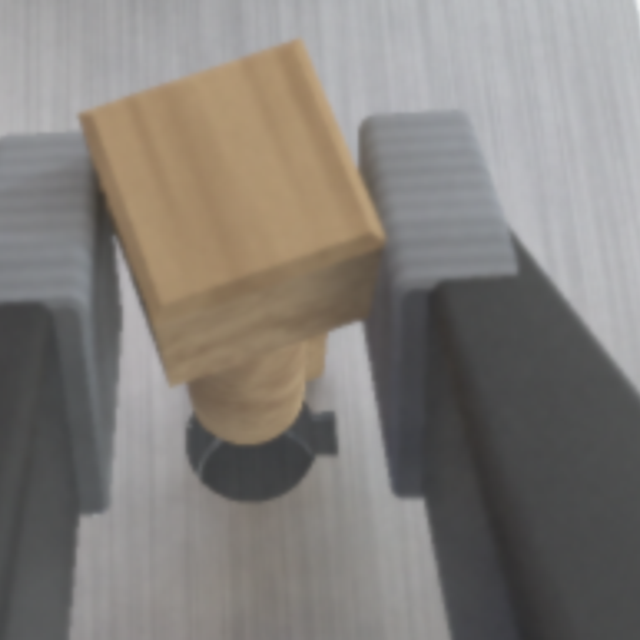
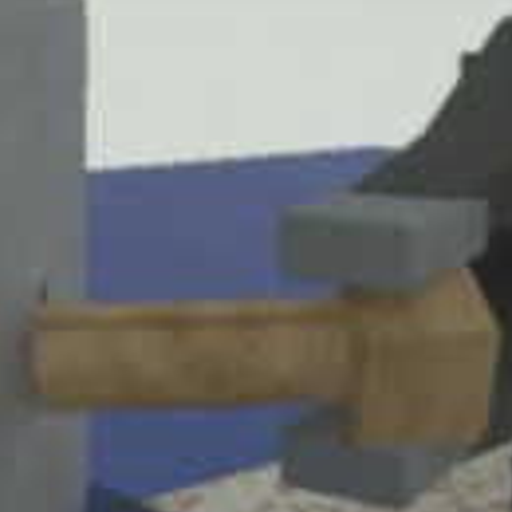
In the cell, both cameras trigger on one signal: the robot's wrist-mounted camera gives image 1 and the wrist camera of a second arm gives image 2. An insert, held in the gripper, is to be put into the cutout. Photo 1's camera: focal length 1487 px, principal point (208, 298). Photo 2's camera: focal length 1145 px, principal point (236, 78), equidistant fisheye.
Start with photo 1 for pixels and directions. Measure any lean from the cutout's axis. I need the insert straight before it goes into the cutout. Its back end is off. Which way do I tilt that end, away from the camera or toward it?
Away from the camera.
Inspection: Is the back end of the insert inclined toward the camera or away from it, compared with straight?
The back end is inclined 6° toward the camera.
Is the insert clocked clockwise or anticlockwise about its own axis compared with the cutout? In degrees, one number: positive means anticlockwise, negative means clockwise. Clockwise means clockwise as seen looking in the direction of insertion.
+17
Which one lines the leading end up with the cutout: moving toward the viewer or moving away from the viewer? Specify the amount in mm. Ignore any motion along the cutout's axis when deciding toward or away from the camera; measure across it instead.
Toward, 5.6 mm
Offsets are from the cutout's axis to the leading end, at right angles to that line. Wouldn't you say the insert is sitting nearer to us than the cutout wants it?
No
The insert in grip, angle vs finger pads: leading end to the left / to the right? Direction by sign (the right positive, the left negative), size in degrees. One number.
0
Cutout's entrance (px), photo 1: (251, 438)
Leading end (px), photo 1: (246, 387)
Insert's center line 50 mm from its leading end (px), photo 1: (232, 215)
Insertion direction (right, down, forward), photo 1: [0.08, 0.42, 0.90]
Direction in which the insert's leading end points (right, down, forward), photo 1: [0.04, 0.32, 0.95]
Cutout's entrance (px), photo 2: (43, 349)
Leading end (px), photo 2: (41, 363)
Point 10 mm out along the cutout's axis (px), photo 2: (116, 352)
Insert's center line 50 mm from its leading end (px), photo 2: (418, 352)
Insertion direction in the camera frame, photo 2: [-1.00, -0.02, 0.04]
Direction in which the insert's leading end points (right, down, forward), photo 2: [-1.00, 0.01, -0.06]
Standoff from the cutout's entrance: 0.9 mm
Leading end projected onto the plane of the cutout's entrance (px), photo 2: (34, 363)
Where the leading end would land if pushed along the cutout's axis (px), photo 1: (246, 390)
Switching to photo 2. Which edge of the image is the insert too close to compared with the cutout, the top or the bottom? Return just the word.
bottom
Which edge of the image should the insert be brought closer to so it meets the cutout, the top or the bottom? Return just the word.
top
